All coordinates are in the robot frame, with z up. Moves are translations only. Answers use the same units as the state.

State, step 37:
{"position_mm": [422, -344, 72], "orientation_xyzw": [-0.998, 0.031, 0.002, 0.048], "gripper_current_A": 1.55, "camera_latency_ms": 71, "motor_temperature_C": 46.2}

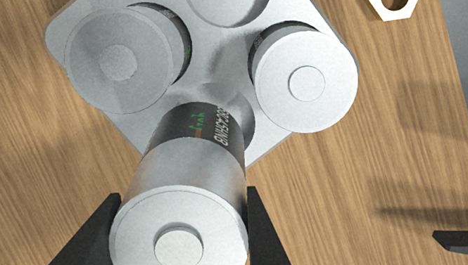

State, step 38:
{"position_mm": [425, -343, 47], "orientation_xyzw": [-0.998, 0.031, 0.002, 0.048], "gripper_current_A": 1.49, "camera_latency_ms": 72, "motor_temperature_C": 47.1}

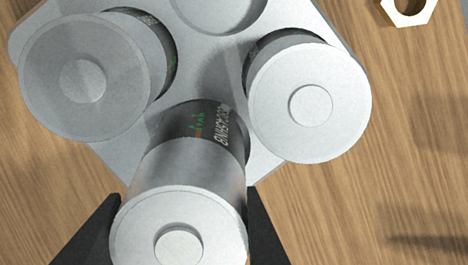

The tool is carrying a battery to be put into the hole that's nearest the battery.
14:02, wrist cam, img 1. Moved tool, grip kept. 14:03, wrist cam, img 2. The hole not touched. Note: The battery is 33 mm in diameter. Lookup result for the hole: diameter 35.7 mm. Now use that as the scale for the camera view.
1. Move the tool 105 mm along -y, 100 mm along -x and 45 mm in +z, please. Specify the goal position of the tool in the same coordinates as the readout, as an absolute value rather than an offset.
[325, -448, 92]
